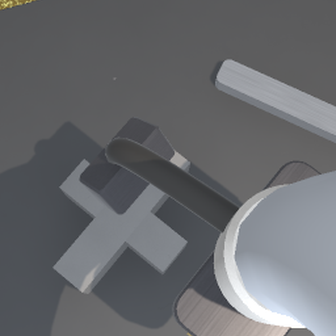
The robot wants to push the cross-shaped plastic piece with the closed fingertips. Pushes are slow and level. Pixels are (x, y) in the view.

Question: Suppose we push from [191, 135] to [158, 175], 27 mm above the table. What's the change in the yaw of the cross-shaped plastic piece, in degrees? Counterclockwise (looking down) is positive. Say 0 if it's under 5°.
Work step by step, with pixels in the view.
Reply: In the view, it goes mostly down.
The center of mass is at [124, 218].
The push's line passes through the center of mass.
Pushing down, through the center of mass, slides it with almost no turn.
Answer: 0
